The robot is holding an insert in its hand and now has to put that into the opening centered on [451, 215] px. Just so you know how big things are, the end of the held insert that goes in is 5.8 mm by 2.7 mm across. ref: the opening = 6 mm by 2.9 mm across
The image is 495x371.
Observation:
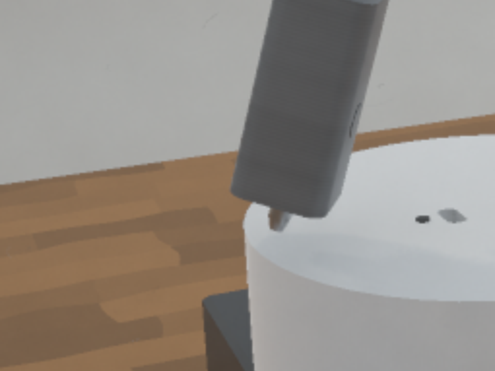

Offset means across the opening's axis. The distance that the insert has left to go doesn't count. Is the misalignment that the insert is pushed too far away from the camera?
No

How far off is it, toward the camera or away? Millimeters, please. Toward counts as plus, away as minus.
+8.3 mm

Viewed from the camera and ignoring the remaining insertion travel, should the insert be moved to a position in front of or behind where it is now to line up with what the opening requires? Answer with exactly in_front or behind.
behind

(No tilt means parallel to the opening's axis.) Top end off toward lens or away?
toward

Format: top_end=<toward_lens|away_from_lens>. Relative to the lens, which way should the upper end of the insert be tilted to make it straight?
top_end=away_from_lens

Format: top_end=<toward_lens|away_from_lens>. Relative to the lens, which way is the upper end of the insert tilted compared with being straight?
top_end=toward_lens

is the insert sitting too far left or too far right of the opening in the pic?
too far left

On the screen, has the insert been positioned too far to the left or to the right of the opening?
It has been positioned too far to the left.

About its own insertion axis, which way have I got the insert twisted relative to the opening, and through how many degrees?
Clockwise, through 30 degrees.

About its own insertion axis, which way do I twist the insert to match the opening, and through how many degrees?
Counterclockwise, through 30 degrees.

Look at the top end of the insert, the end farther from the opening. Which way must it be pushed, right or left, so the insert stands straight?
Left

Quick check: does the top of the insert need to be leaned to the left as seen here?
Yes.

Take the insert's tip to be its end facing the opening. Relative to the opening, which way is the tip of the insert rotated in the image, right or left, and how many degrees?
Left, 16 degrees
